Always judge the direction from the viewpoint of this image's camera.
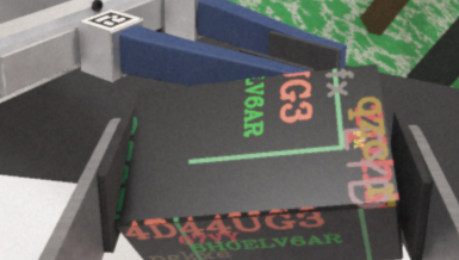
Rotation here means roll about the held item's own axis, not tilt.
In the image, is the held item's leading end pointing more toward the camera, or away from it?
Away
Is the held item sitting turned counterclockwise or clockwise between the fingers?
Counterclockwise
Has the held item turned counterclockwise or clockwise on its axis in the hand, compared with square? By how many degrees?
Counterclockwise, 12 deg
